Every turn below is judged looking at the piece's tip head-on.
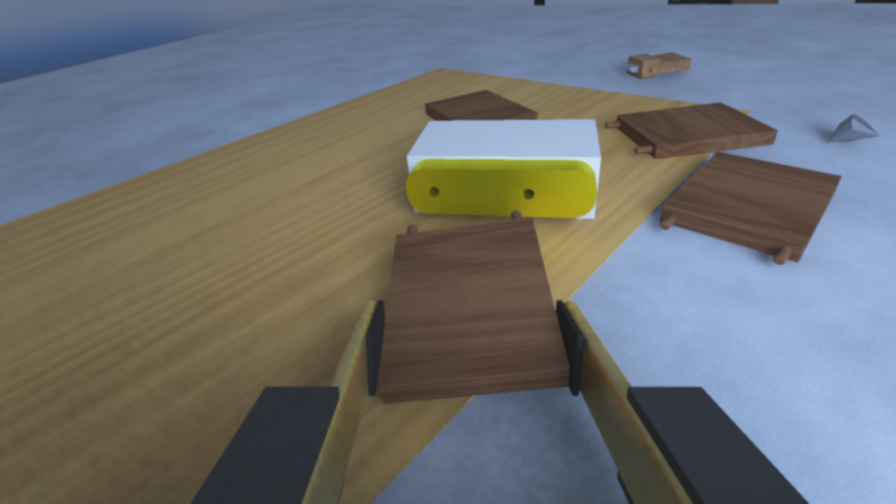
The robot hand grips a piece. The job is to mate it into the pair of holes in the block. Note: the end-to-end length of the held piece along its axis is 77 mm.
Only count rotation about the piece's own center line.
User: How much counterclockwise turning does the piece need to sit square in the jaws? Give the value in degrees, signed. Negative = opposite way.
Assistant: 9
